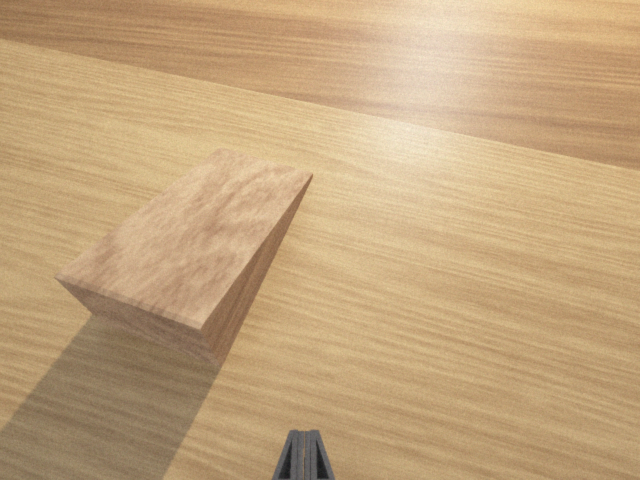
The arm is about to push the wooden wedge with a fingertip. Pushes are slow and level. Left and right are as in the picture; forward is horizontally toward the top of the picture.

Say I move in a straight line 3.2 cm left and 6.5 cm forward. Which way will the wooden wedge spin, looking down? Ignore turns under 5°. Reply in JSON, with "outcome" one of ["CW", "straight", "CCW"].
{"outcome": "straight"}

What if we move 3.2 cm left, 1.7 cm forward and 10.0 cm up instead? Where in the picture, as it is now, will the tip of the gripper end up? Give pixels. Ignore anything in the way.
(73, 203)

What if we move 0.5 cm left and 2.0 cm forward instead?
(291, 381)

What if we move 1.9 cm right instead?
(365, 447)
